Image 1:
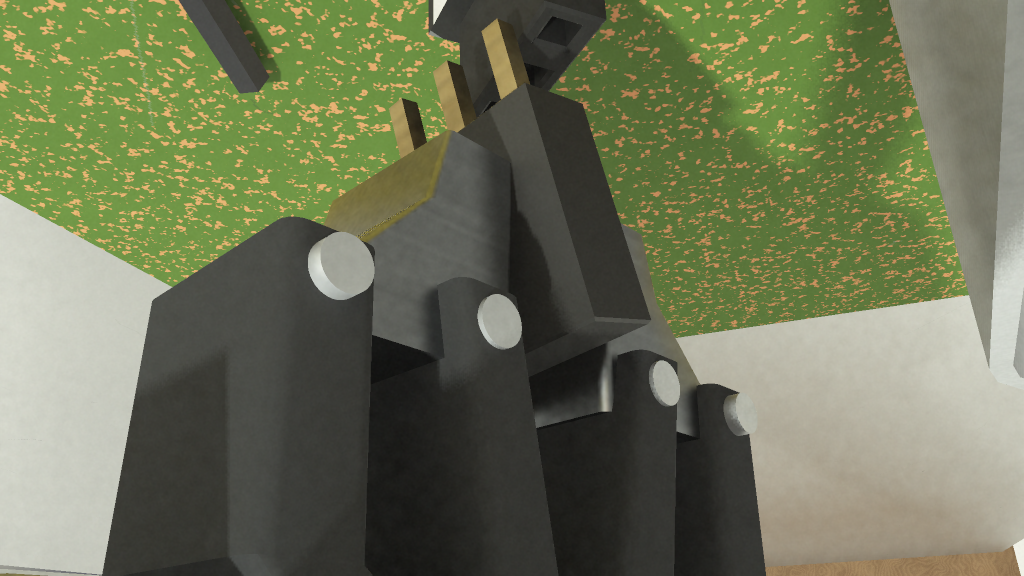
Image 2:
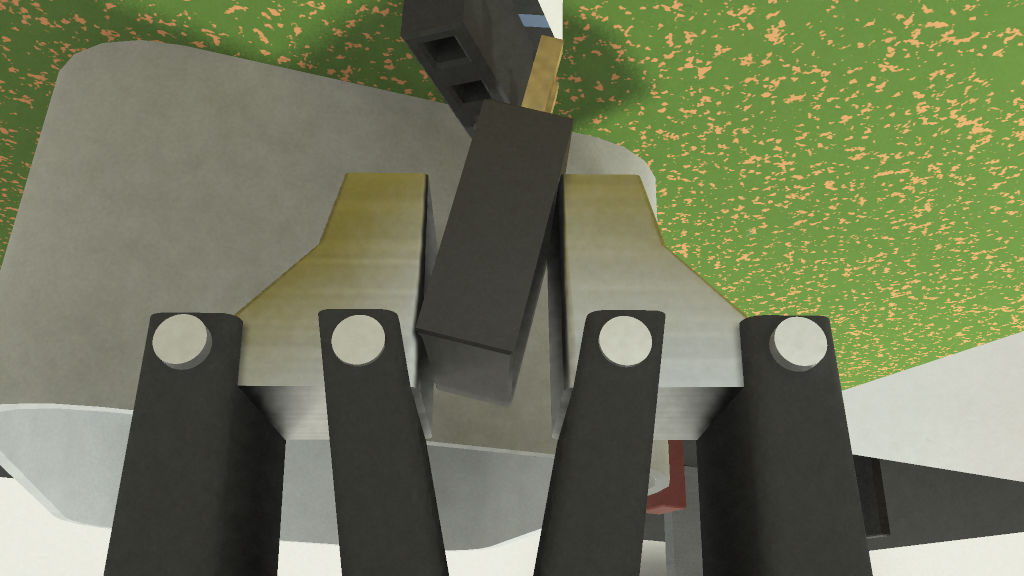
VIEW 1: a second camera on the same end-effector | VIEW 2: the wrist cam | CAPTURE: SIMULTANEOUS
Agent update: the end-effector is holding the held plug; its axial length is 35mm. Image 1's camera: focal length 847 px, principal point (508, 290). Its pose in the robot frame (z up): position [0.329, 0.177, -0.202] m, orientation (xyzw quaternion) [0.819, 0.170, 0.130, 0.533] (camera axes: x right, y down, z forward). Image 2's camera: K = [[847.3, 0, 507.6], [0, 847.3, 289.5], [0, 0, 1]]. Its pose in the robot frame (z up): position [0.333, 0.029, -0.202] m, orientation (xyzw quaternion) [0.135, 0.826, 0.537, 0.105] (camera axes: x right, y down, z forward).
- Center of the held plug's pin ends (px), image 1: (447, 68)
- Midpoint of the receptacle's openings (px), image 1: (527, 78)
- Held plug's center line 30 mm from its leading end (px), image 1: (514, 318)
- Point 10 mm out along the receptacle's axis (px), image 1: (531, 151)
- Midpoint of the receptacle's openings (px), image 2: (471, 95)
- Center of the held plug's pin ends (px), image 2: (548, 85)
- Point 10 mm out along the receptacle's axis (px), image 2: (467, 166)
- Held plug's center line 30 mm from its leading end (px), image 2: (481, 328)
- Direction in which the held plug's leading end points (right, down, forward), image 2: [0.25, -0.92, 0.31]
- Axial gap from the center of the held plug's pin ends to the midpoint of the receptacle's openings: 1.2 mm
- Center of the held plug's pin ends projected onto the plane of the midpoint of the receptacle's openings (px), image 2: (548, 76)
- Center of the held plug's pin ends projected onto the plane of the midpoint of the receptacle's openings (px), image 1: (447, 60)
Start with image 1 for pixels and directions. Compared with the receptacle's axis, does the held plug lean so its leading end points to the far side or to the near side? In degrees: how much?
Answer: Near side, 5.5 deg
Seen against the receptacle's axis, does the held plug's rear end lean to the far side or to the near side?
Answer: Far side
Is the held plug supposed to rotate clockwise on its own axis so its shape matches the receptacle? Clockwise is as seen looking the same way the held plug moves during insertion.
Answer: No
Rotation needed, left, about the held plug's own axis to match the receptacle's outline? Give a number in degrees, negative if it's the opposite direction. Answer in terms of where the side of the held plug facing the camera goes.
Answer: 20.7
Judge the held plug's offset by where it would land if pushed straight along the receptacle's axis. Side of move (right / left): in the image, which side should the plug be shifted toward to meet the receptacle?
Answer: Right
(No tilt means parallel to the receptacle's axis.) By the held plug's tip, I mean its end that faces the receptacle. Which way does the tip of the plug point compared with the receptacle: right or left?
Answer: Left
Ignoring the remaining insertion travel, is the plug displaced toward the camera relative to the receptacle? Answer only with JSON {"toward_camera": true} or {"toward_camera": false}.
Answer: {"toward_camera": true}
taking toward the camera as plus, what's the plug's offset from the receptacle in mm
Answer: +3.6 mm
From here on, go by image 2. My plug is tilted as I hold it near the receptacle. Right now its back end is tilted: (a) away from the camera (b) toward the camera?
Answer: a
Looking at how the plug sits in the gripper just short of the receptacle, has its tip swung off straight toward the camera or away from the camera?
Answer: Its tip has swung 5.1° toward the camera.
